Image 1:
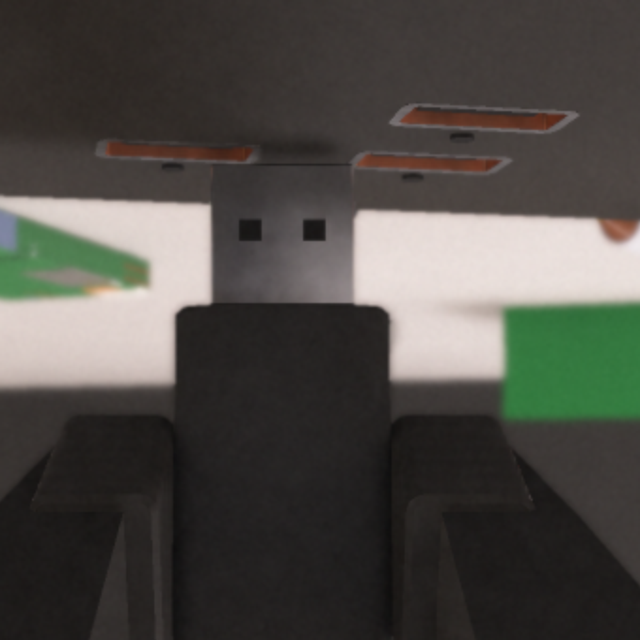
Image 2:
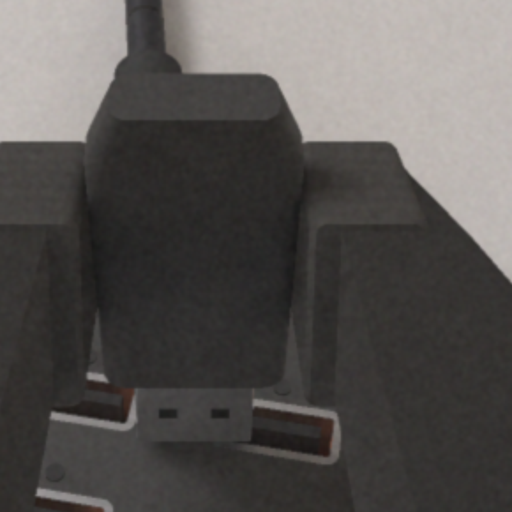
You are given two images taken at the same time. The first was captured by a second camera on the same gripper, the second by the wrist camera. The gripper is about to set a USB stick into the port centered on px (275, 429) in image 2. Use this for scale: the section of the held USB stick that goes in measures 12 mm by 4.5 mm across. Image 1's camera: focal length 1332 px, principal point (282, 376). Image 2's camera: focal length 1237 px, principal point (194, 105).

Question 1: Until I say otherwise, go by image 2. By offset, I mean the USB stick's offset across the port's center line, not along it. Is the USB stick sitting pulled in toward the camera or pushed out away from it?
Pulled in toward the camera, 1 mm.
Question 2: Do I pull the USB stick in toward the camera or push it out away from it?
Push it out away from the camera, 1 mm.
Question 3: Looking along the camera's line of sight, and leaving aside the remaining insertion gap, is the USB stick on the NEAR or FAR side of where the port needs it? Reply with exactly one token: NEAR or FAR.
NEAR
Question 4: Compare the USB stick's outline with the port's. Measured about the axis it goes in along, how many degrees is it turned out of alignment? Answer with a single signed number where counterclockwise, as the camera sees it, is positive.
+10 degrees
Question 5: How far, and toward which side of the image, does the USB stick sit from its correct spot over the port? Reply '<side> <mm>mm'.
left 9mm
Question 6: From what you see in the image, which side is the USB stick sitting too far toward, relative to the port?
The left
